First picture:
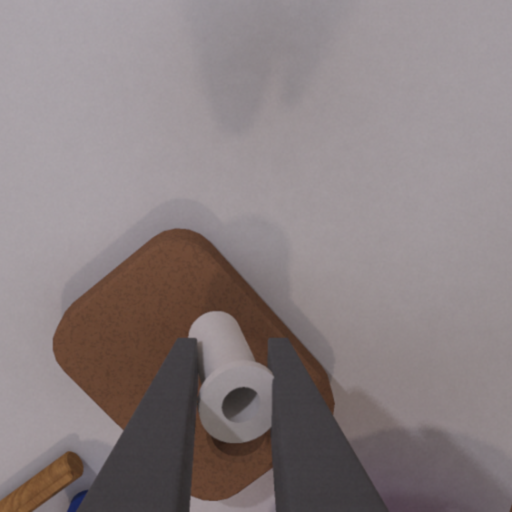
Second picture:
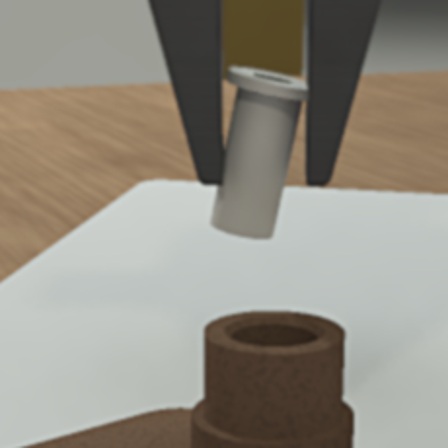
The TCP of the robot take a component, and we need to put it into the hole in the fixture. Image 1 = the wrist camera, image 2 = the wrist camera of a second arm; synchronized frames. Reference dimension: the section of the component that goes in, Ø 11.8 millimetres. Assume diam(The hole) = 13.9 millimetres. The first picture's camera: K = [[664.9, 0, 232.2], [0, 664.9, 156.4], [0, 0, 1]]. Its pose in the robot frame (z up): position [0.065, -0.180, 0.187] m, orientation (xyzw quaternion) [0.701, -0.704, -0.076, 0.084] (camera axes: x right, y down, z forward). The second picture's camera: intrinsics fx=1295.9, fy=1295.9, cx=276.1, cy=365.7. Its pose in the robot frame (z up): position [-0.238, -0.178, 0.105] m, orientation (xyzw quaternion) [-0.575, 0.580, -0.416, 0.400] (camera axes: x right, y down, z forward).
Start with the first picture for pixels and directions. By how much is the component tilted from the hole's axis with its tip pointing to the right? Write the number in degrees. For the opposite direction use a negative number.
-11
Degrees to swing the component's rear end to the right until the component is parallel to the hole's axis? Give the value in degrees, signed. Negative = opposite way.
-11
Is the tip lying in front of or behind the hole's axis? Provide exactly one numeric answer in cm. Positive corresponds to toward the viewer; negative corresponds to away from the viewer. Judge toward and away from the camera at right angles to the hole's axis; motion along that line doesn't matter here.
3.19
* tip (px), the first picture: (214, 335)
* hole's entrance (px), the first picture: (238, 434)
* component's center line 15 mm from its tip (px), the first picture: (227, 370)
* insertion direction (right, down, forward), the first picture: [-0.01, -0.22, 0.97]
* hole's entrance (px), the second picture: (274, 331)
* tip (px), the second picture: (241, 229)
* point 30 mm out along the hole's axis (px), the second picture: (277, 144)
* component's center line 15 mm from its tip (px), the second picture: (258, 148)
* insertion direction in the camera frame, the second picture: [-0.02, 0.94, 0.33]
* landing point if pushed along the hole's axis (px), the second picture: (241, 277)
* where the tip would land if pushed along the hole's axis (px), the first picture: (214, 317)
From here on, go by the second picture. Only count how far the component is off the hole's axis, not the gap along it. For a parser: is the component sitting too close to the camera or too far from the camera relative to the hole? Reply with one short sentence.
It is too far from the camera.
